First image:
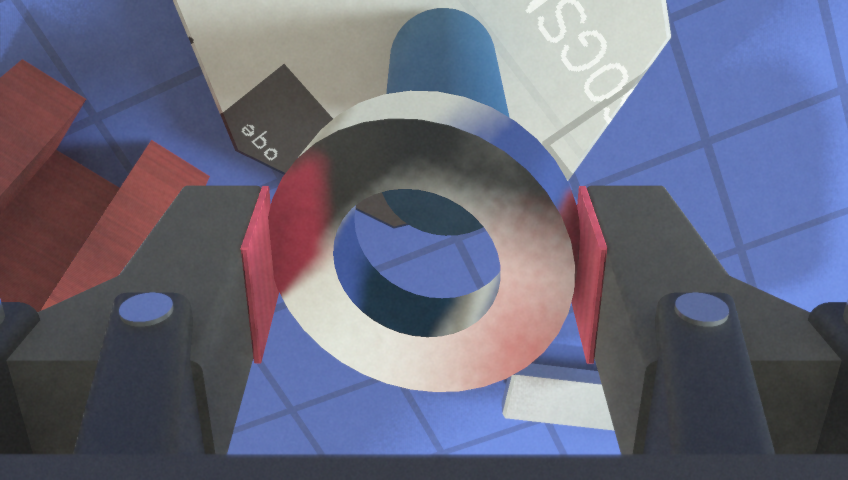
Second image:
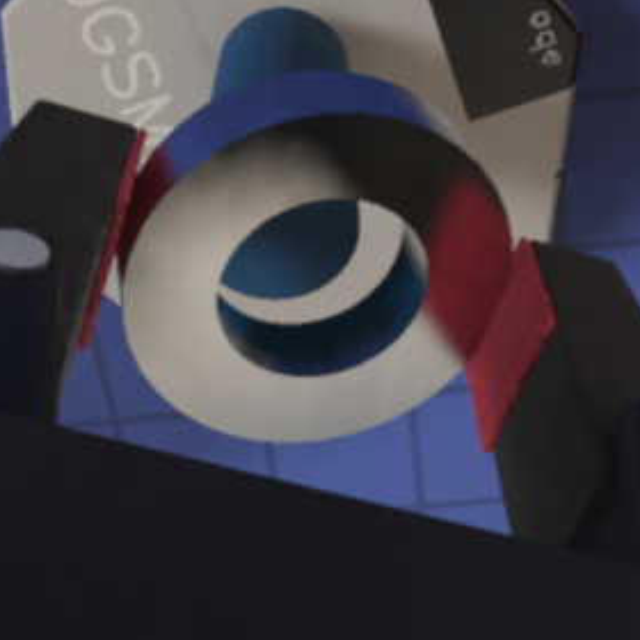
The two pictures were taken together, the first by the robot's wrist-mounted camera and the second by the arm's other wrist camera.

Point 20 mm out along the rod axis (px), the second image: (266, 332)
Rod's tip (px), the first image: (449, 174)

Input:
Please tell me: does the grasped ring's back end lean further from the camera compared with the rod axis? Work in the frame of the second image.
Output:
Yes

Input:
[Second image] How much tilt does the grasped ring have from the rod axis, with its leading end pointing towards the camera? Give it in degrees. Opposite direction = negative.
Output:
3.3
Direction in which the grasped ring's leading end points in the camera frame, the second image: [-0.21, -0.54, 0.81]

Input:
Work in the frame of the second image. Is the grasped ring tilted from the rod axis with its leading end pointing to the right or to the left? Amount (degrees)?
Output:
Left, 12.5°

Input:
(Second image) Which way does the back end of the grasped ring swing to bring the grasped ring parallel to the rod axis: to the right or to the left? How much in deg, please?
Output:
Left, 12.5°
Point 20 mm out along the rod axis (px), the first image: (453, 252)
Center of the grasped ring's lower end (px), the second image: (304, 241)
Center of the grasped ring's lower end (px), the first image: (431, 230)
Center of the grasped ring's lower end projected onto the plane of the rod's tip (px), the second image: (304, 202)
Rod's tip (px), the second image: (273, 226)
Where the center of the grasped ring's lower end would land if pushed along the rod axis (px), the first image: (431, 199)

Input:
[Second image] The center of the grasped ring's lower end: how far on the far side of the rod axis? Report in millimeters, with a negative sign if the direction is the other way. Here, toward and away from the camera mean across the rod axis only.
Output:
-3.0

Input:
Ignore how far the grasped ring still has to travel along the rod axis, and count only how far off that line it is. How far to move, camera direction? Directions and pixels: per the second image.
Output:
3.0 mm away from the camera.
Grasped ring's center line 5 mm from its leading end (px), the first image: (422, 250)

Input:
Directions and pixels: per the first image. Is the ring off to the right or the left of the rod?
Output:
It's off to the left.
